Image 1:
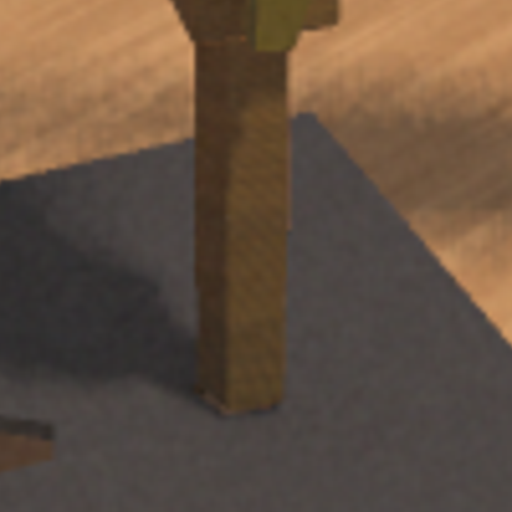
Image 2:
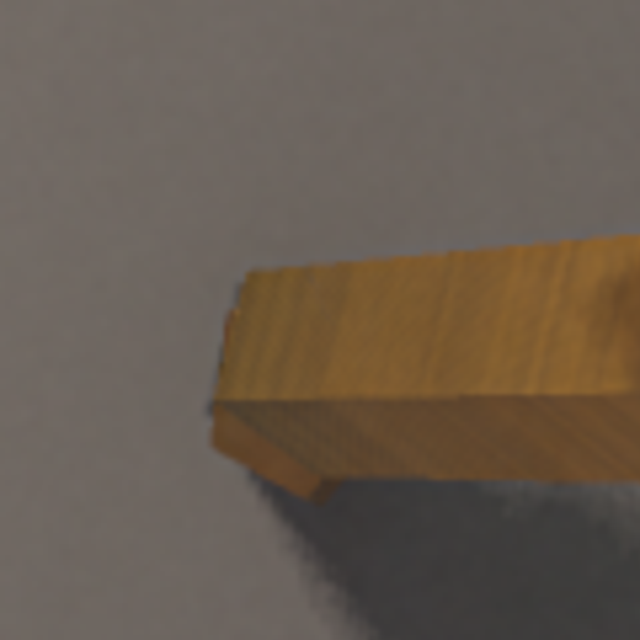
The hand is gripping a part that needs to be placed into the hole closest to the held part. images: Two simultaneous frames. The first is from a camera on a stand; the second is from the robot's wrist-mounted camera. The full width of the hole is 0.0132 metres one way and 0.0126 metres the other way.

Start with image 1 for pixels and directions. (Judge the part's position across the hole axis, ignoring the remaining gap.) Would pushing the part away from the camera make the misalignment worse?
No

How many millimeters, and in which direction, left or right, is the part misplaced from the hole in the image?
0.8 mm, right

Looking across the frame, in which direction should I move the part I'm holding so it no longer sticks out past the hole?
To the left.

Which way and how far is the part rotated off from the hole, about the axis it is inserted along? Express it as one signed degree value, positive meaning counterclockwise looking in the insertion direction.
-7.8°

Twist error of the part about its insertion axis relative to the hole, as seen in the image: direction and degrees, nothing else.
clockwise 7.8°

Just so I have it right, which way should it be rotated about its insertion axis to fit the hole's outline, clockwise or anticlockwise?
Anticlockwise
